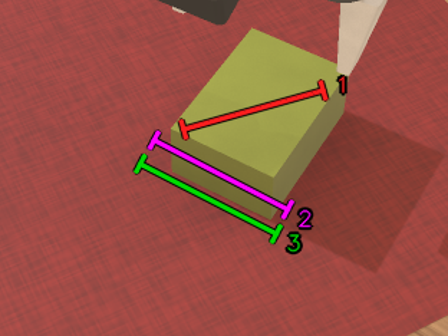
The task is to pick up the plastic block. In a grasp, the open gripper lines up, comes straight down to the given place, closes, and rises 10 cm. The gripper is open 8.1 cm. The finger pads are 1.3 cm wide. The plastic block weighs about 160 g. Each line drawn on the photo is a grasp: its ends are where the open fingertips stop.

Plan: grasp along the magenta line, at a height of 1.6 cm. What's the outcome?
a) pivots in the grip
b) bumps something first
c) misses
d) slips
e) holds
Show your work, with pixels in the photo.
Open fingertips: (154, 140) and (287, 209)
Way in: clear.
The fingers overlap it by 2.0 cm from their tips.
Width at the pads: 5.9 cm
Once gripped, the pads press on it head-on.
Weight: about 160 g
Center of mass: (260, 120), 4.0 cm horizontally from the middle of where it's gripped
The pads can hold that.
Answer: e
